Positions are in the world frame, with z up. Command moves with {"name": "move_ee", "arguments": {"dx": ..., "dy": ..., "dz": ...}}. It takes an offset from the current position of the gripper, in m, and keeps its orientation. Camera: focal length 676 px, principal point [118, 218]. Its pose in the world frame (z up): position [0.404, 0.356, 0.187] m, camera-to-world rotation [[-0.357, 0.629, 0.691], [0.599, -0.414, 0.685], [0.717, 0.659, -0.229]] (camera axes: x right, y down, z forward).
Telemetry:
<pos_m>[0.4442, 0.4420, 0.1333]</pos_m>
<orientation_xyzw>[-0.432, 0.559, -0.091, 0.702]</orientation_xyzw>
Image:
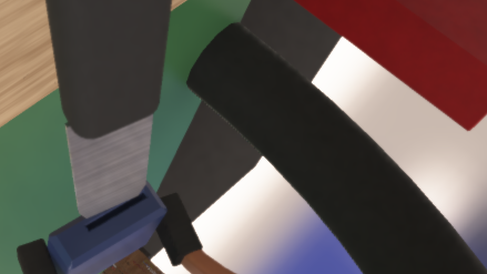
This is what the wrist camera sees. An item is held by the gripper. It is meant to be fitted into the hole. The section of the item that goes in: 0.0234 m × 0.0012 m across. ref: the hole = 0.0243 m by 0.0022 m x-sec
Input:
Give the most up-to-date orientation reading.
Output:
[-0.432, 0.559, -0.091, 0.702]
